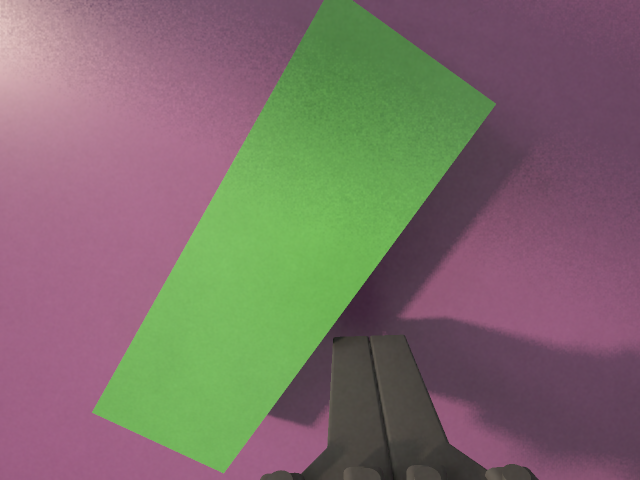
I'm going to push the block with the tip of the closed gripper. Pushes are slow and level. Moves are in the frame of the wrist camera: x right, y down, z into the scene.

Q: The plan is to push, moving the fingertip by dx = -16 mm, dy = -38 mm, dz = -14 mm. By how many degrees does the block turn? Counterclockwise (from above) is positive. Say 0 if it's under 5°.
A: 19

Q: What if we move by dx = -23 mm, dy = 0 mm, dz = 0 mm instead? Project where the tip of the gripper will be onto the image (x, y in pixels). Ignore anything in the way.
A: (290, 371)

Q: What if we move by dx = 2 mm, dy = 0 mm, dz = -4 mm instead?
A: (377, 376)

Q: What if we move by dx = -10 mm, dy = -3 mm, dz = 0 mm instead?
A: (333, 360)

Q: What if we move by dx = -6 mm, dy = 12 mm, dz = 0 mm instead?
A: (347, 413)
